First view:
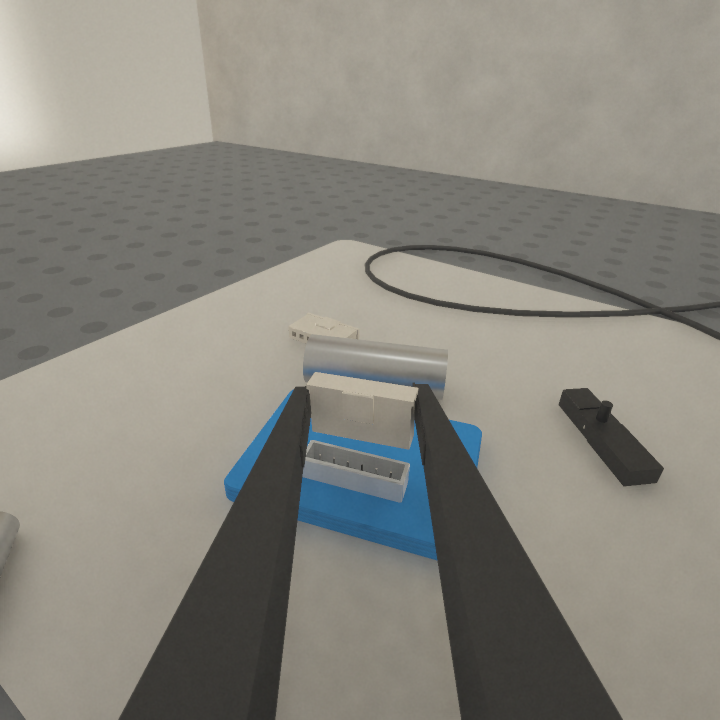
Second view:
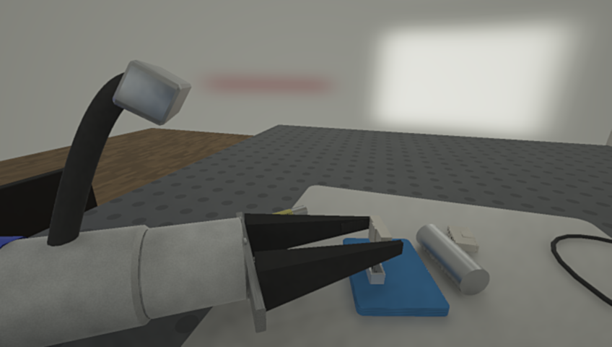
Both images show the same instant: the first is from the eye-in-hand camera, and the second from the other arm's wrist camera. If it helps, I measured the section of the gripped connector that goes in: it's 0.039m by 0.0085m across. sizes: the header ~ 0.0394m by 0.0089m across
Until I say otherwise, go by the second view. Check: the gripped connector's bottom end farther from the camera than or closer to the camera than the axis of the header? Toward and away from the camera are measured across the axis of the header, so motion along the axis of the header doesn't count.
closer

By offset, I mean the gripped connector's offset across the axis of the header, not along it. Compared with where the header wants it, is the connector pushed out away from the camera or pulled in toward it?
Pulled in

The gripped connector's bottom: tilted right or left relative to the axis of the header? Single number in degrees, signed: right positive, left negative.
+1

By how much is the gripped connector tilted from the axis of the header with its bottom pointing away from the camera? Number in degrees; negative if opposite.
-3

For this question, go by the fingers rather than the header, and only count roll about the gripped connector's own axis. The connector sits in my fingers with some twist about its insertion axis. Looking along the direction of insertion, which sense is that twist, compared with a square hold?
Clockwise

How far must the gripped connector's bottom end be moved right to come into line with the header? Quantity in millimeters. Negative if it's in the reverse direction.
-3

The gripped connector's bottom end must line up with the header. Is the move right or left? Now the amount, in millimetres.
3 mm left
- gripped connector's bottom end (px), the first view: (362, 433)
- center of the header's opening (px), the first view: (354, 460)
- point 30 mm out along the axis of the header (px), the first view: (356, 400)
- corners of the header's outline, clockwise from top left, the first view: (313, 442), (405, 464), (400, 480), (305, 456)
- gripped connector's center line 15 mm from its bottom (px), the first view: (362, 403)
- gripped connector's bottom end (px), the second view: (377, 248)
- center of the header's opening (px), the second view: (372, 258)
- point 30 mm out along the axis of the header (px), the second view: (375, 229)
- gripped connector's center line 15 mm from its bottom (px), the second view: (379, 233)
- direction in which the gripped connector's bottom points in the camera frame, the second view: [-0.02, 0.95, 0.30]
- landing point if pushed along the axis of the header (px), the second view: (376, 259)
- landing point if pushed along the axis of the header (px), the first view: (361, 456)

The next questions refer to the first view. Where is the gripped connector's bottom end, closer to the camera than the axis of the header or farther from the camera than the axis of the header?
farther

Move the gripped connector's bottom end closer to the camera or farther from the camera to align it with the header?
closer
